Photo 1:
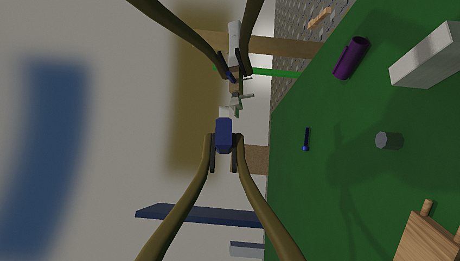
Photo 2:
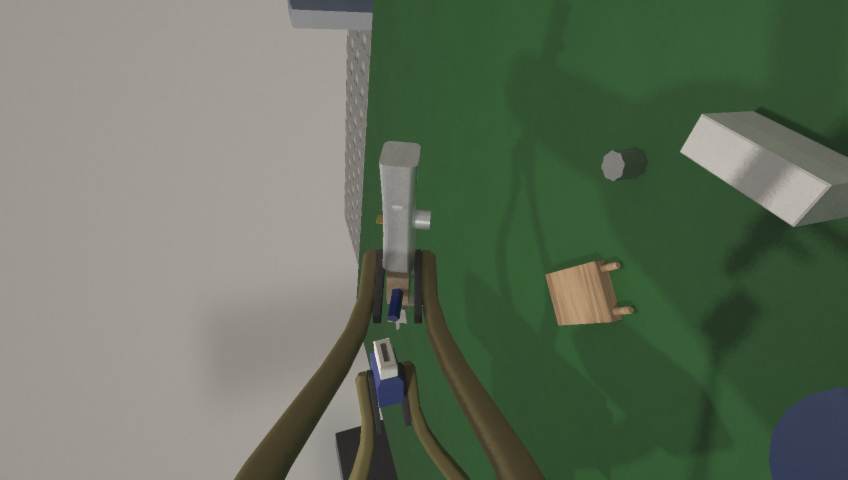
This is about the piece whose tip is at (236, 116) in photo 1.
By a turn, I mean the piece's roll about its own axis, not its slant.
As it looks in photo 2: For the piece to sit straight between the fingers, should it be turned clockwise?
no

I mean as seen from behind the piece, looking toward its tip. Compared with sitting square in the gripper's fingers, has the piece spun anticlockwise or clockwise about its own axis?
clockwise
